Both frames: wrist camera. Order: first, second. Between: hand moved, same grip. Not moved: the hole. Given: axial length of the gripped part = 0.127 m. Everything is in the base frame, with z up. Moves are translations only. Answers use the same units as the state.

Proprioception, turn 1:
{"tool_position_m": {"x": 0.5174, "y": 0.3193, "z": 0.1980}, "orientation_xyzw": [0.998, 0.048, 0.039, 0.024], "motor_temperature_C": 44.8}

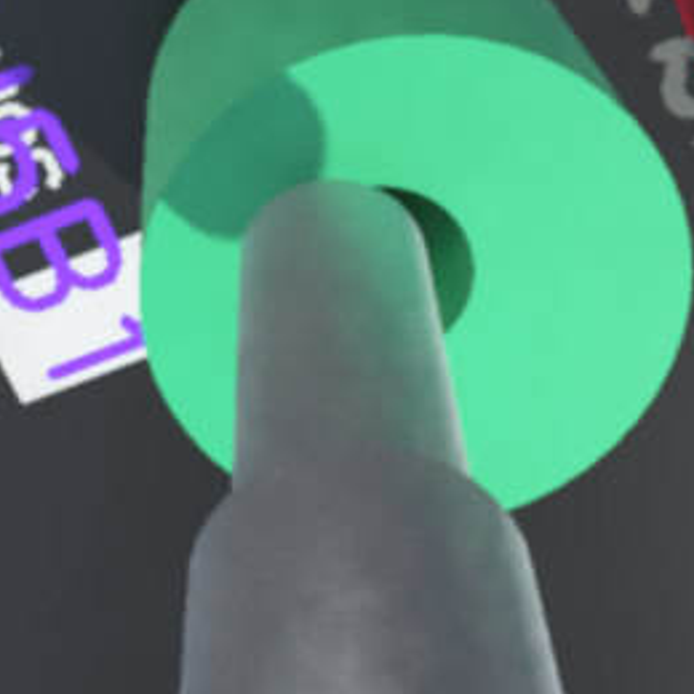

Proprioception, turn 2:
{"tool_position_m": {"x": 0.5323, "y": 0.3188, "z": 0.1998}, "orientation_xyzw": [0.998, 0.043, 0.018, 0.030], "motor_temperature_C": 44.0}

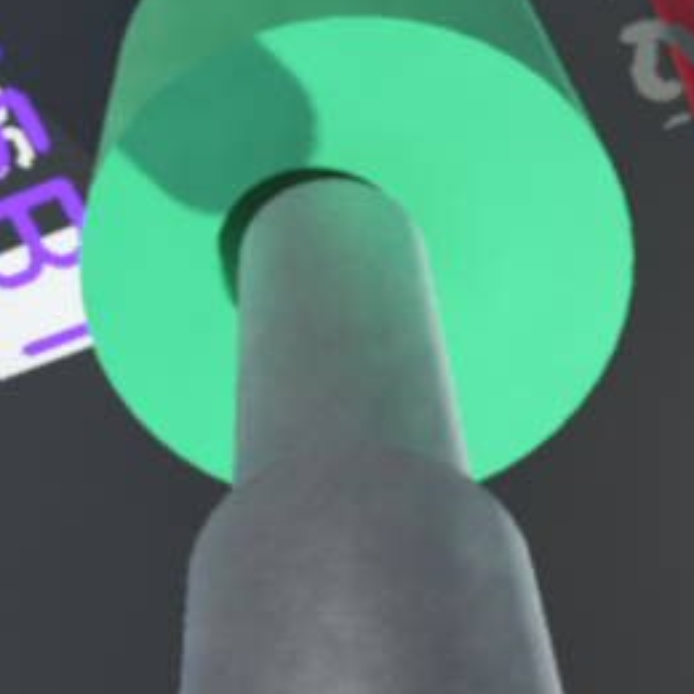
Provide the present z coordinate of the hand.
0.1998 m
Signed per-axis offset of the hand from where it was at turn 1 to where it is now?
{"x": 0.0149, "y": -0.0005, "z": 0.0018}
